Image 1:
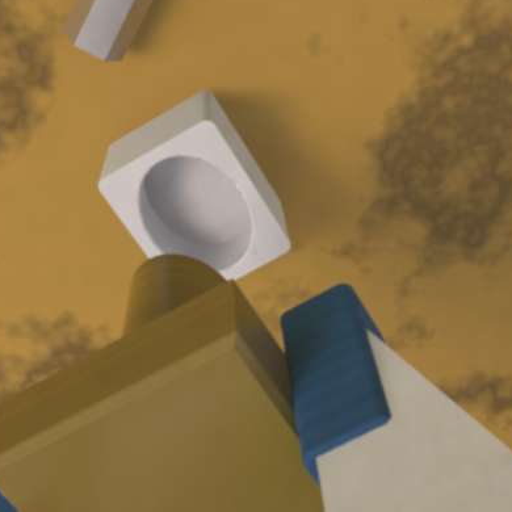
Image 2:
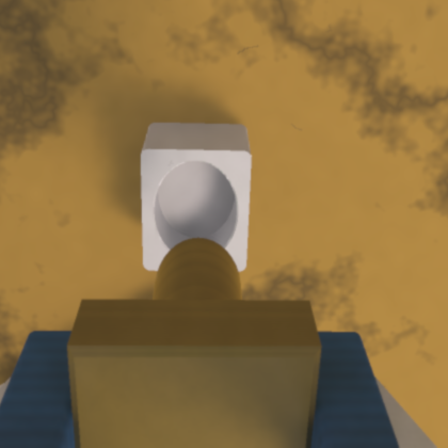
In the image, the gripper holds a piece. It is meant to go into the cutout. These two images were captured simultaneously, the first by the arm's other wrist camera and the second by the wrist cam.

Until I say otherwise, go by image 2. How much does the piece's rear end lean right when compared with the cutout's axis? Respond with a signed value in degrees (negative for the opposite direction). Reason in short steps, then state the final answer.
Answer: Tip at [197, 289]
30 mm back along its center line: [195, 404]
If it were straight, that would be at [193, 404]
The difference has a component of 1.6 px right
At about 6.82 px/mm, that's 1.6 / 6.82 = 0.2 mm
Its rear end leans asin(0.2 / 30) = 0° that way
Final answer: 0
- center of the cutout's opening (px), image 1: [196, 216]
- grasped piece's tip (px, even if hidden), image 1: [189, 313]
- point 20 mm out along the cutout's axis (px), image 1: [196, 268]
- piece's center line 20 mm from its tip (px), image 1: [187, 398]
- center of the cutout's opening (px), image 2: [195, 212]
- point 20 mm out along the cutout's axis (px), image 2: [193, 256]
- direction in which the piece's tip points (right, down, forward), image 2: [-0.04, -0.37, 0.93]
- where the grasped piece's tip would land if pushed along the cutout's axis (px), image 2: [200, 212]
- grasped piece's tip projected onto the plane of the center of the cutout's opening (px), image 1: [191, 219]
